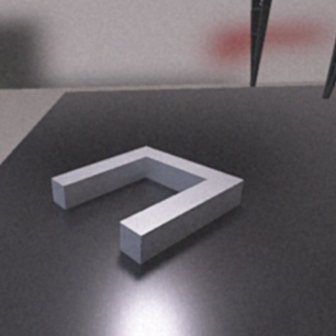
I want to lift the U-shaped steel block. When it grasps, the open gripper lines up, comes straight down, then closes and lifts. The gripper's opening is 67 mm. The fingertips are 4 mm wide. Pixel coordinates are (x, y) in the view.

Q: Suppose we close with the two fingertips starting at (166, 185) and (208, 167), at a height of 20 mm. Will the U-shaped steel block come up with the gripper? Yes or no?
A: No
